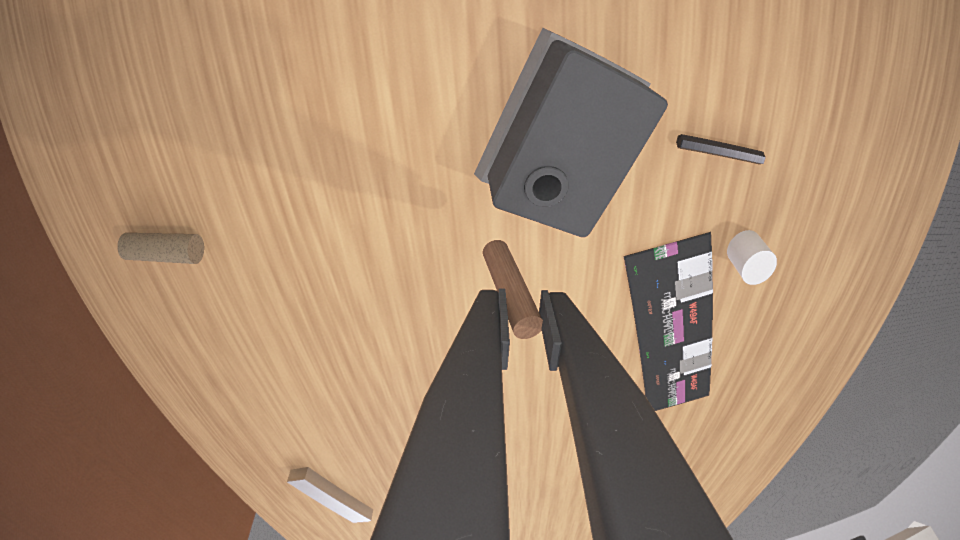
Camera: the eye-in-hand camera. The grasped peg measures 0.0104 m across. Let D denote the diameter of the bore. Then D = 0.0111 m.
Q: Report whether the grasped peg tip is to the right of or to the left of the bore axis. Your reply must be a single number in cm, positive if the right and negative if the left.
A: -2.5
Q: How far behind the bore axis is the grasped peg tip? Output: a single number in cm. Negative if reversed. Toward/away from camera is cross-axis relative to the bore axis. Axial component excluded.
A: 2.0
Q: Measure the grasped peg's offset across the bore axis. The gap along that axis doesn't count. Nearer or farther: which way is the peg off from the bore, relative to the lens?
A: Farther
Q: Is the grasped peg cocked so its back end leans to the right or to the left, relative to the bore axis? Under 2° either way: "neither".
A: Right
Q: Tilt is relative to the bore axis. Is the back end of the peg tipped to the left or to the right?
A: right
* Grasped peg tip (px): [495, 250]
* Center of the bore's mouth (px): [547, 188]
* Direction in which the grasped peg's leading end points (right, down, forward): [-0.22, -0.61, 0.76]
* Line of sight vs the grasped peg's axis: 39°
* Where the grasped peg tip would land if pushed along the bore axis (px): [494, 247]
